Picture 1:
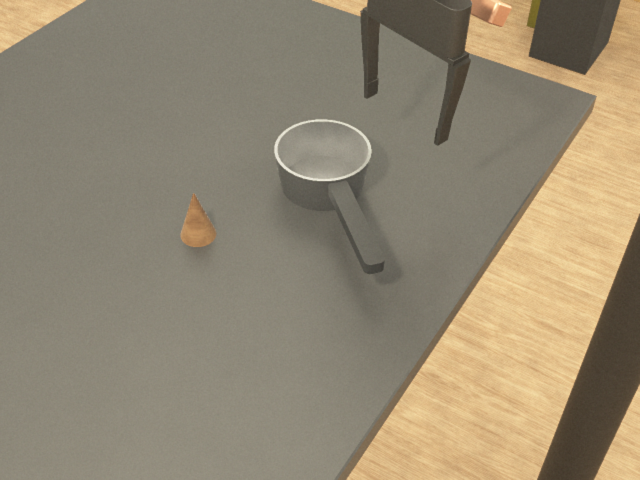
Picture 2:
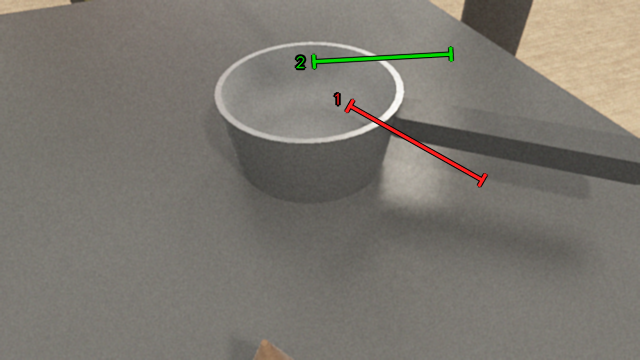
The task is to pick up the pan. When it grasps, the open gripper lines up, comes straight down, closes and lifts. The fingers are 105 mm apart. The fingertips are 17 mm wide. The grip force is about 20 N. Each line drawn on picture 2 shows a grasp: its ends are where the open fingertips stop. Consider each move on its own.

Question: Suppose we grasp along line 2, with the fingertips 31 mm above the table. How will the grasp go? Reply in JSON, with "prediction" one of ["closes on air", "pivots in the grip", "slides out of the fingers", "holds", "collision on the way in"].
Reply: {"prediction": "closes on air"}

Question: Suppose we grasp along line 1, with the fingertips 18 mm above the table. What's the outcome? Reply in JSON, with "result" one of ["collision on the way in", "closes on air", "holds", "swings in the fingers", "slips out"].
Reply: {"result": "collision on the way in"}

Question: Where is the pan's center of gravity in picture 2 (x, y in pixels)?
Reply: (326, 129)
